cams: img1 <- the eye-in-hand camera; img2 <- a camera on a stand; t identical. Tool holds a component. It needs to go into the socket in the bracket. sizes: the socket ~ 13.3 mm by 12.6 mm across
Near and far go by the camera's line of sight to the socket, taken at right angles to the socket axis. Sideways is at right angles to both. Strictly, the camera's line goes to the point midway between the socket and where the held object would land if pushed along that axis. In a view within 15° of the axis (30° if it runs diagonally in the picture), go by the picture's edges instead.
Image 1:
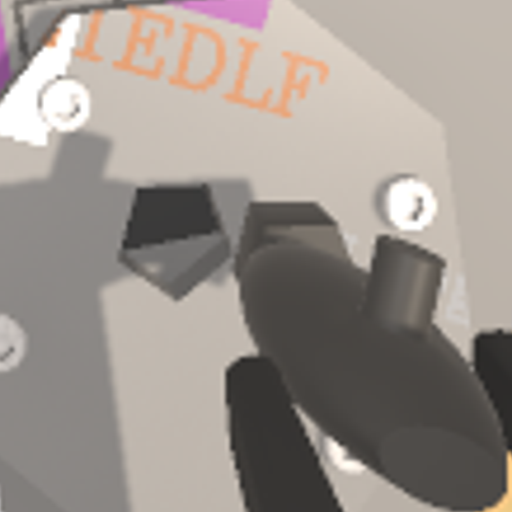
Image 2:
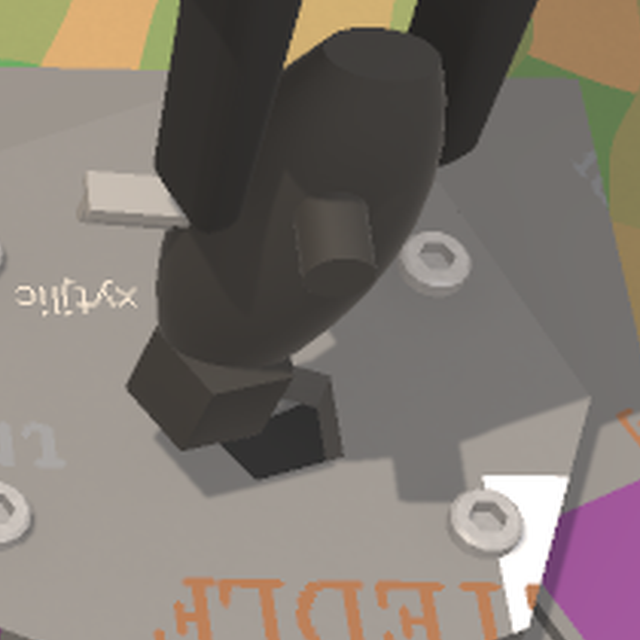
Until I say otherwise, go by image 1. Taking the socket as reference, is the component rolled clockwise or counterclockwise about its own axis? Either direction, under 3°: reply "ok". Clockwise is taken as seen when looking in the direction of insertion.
ok
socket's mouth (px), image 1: (175, 237)
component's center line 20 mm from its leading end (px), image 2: (268, 262)
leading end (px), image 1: (284, 250)

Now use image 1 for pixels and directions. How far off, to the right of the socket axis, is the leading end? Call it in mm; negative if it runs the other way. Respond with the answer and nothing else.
9.7

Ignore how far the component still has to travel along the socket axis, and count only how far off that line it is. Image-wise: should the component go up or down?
Down

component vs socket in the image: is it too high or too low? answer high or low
high
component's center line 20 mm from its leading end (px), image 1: (334, 319)
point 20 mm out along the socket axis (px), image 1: (217, 313)
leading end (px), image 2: (195, 395)

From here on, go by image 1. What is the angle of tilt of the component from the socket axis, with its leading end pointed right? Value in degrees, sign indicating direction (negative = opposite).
4

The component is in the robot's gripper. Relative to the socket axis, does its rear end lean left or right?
left
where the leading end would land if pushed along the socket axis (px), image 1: (259, 218)
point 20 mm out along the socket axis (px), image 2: (323, 277)

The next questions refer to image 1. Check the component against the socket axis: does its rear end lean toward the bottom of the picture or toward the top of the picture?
up

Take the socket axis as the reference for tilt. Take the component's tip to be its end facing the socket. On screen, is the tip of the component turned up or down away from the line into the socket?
down
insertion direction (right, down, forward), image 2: [-0.04, 0.60, 0.80]
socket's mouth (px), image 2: (270, 414)
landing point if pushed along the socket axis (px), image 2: (173, 458)
